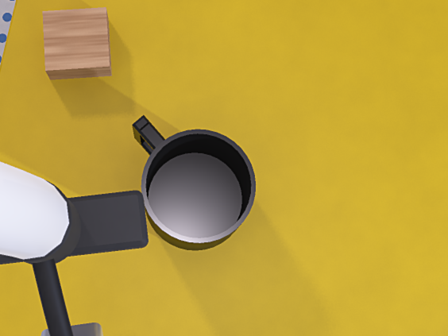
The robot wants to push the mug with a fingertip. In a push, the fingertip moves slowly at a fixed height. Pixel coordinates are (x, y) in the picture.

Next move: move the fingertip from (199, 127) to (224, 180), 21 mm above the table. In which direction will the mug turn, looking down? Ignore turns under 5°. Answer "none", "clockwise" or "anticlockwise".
clockwise
